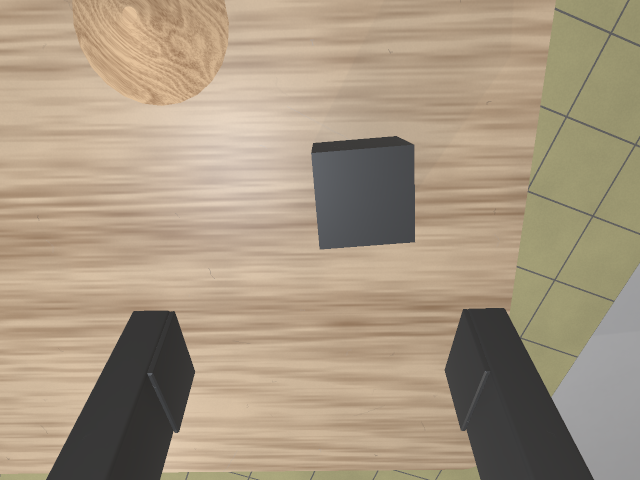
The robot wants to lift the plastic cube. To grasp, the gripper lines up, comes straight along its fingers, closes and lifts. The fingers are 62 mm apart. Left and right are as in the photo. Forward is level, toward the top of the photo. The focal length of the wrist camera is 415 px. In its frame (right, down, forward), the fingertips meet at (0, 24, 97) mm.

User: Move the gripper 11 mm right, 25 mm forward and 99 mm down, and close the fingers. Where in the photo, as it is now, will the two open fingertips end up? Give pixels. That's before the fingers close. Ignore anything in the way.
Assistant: (275, 168) and (416, 167)

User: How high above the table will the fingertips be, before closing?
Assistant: 14 mm

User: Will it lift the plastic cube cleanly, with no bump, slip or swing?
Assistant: Yes.
